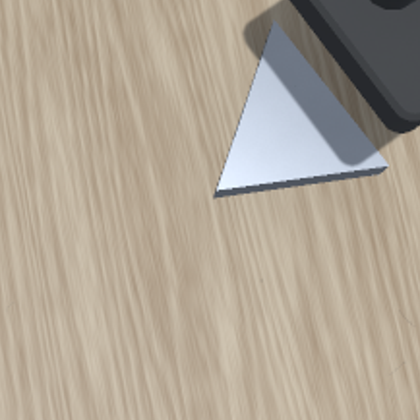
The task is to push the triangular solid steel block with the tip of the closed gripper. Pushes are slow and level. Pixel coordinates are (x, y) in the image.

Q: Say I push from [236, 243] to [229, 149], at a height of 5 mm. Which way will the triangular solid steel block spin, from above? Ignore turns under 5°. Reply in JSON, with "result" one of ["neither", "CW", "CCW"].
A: {"result": "CW"}
